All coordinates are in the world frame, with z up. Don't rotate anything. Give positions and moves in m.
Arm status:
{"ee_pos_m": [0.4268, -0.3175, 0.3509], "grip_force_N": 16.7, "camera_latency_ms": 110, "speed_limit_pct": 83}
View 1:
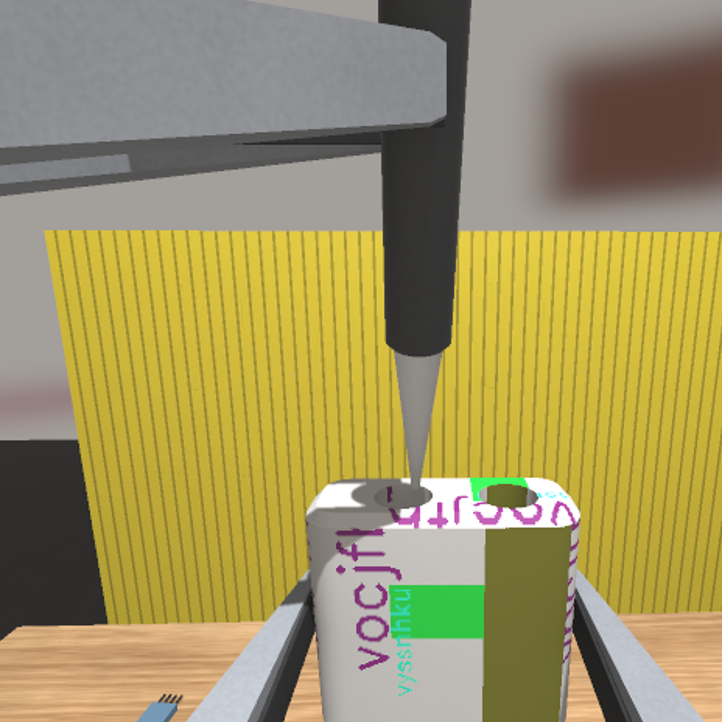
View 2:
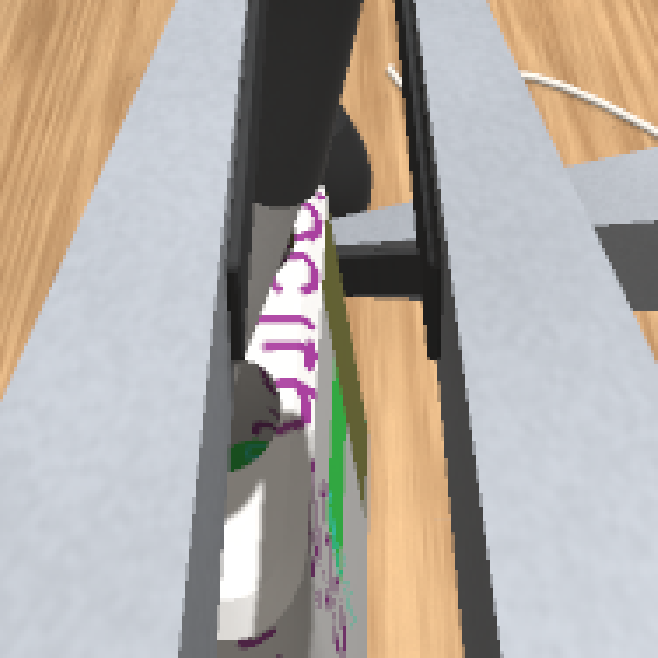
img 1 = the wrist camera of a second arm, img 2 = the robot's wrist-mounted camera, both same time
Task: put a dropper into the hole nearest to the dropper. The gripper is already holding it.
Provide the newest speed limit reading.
83%
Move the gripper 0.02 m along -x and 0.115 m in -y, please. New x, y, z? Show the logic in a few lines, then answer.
Now at [0.4268, -0.3175, 0.3509]
Move by [-0.0200, -0.1150, 0.0000]
x: 0.4268 - 0.0200 = 0.4068
y: -0.3175 - 0.1150 = -0.4325
z: 0.3509 + 0.0000 = 0.3509
So: [0.4068, -0.4325, 0.3509]
